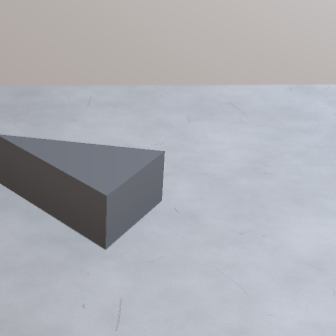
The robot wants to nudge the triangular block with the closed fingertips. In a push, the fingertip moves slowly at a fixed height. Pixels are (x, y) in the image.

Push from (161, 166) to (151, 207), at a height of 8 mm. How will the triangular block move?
It slides, and turns clockwise by about 40° (seen from above).
